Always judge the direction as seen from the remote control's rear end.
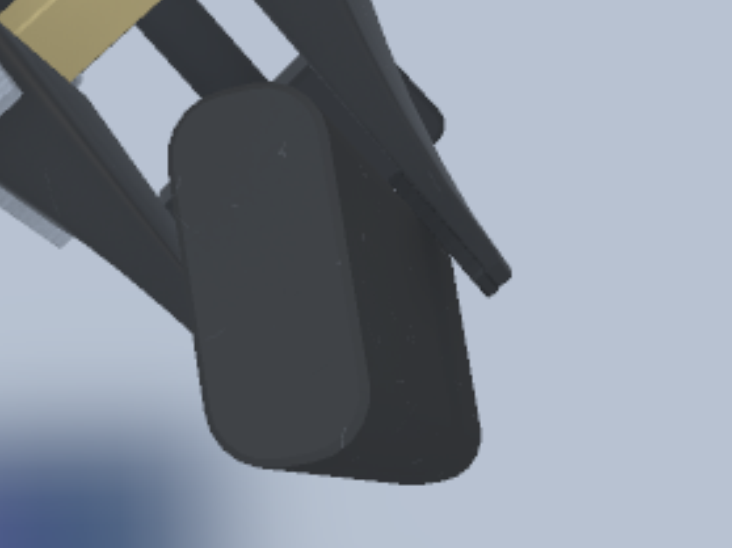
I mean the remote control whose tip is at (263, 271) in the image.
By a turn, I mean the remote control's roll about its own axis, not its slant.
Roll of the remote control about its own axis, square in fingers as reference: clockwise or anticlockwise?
anticlockwise

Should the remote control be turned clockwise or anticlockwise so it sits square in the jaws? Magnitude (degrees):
30.1° clockwise

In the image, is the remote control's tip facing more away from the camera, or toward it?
toward
